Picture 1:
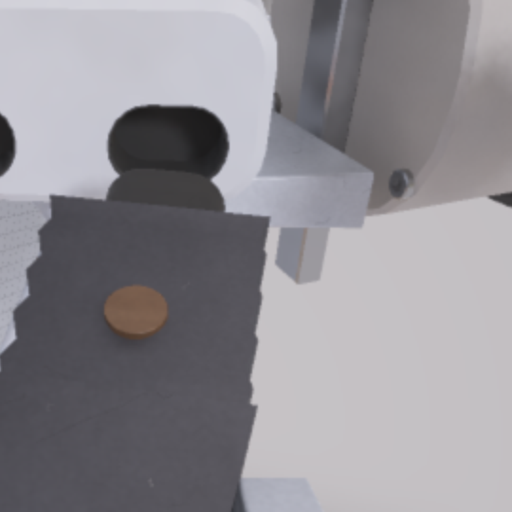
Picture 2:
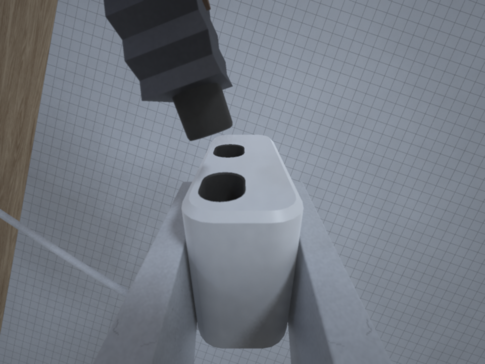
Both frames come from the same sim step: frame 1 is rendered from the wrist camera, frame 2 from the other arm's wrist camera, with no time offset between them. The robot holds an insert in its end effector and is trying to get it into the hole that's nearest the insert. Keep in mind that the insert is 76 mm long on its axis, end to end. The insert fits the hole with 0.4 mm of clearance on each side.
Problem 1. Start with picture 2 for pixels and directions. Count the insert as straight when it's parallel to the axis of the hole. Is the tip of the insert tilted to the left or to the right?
The tip is tilted to the right.
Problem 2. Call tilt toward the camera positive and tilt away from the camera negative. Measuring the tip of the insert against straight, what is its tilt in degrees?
+9°
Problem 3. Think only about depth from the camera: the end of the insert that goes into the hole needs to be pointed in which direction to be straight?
Away from the camera
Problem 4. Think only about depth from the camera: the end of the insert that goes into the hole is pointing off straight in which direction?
Toward the camera
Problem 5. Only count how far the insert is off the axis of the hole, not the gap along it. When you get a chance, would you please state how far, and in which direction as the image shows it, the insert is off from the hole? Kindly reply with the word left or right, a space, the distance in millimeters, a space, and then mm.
left 2 mm
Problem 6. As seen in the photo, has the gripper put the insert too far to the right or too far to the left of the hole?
It has put it too far to the left.
